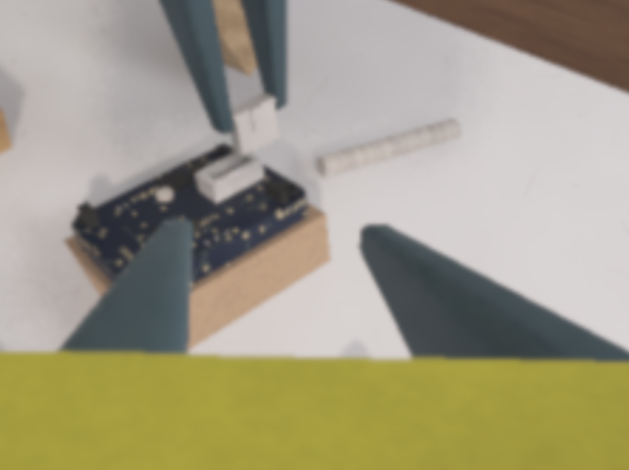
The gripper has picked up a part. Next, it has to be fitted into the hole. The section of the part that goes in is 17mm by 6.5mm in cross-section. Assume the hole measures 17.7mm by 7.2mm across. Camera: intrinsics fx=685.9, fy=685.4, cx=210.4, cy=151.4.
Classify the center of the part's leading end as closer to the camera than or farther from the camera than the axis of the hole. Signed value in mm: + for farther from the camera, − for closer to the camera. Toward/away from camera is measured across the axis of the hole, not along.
6.9

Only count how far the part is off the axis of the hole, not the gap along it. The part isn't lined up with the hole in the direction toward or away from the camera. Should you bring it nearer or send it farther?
Nearer

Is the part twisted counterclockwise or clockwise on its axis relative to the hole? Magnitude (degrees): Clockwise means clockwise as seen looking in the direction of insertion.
Hard to tell from this view: probably between 18 deg clockwise and 11 deg counterclockwise. I'd look again from closer, or from another side.

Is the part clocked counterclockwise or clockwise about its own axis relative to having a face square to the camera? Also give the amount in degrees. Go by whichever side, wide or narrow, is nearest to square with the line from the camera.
Can't tell exactly from this view: somewhere between 6 deg counterclockwise and 34 deg counterclockwise. I'd look again from closer, or from another side.

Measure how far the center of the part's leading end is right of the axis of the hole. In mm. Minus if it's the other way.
11.8

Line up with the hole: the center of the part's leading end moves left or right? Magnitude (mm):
11.8 mm left

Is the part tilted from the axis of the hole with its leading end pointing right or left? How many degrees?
2 deg right

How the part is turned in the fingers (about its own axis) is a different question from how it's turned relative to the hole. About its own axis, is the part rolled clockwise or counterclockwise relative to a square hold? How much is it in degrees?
Can't tell exactly from this view: somewhere between 20 deg clockwise and 8 deg counterclockwise. A closer look or another angle would help.

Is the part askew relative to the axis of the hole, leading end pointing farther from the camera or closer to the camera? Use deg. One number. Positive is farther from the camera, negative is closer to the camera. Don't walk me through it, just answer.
-1
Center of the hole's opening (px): [228, 166]
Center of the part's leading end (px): [256, 144]
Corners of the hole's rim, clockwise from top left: [203, 172], [241, 153], [253, 159], [214, 179]
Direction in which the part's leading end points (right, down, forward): [0.19, 0.85, 0.48]
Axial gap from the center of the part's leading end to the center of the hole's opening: 3.4 mm
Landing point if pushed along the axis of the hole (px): [257, 151]
